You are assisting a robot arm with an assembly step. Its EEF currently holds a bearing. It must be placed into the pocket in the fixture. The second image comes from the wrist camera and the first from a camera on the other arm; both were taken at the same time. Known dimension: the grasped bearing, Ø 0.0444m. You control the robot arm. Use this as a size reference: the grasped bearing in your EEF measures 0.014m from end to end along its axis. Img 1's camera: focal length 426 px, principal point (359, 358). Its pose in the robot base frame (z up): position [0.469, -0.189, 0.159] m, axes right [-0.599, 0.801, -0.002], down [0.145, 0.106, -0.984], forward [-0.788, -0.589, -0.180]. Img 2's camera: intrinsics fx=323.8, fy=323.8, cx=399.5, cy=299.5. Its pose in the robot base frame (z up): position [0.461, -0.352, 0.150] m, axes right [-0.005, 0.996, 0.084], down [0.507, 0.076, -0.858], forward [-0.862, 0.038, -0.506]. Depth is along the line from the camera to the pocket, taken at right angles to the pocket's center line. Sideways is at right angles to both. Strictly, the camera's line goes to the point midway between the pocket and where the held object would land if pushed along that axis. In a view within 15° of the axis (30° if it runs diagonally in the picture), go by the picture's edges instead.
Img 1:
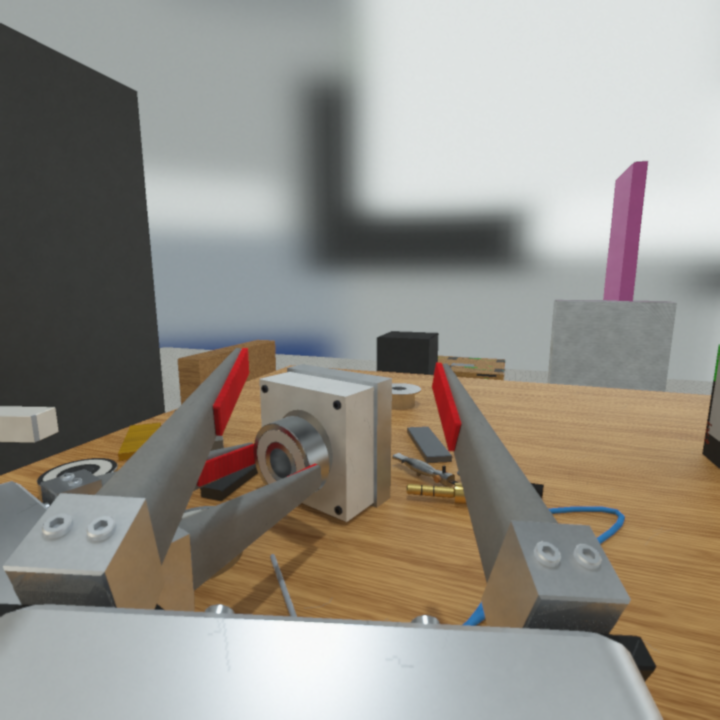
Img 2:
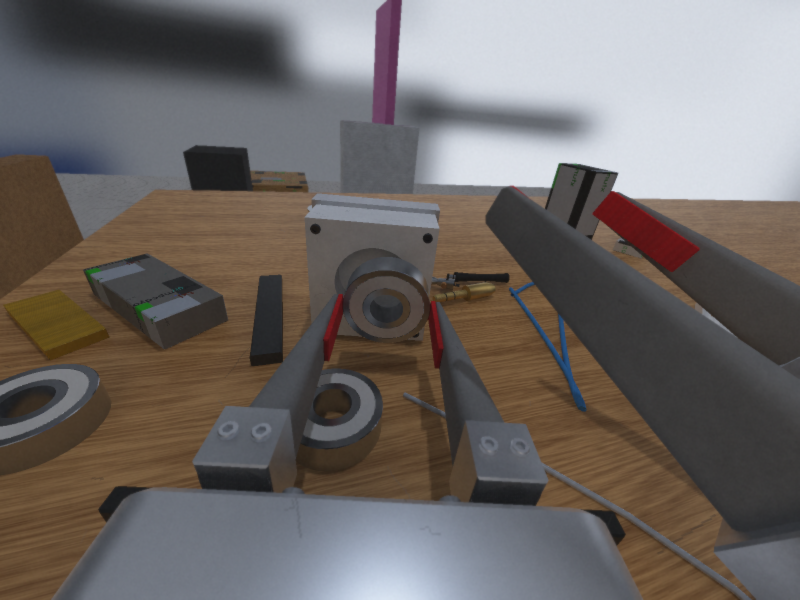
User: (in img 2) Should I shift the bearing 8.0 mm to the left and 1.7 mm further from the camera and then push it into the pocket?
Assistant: Yes. It's already straight, so go ahead.
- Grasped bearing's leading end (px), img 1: (299, 454)
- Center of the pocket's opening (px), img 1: (303, 446)
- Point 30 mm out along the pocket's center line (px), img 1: (264, 463)
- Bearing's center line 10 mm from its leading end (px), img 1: (286, 460)
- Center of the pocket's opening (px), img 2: (374, 285)
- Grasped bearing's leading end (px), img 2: (387, 294)
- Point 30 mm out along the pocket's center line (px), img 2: (369, 313)
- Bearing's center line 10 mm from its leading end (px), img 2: (386, 304)
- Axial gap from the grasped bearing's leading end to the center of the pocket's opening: 11.5 mm
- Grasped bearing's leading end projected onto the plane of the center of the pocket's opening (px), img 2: (388, 284)
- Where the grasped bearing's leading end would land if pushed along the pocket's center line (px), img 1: (313, 447)

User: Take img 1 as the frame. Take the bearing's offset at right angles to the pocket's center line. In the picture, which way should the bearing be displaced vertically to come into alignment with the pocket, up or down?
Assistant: Up

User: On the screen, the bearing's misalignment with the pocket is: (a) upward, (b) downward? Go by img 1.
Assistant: (b) downward

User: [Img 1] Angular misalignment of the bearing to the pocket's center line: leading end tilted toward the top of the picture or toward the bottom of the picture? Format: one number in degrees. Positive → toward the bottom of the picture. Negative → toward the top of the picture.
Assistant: -1

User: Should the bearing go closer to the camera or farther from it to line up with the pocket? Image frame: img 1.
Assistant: Farther

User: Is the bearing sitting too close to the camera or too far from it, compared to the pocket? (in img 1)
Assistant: Too close
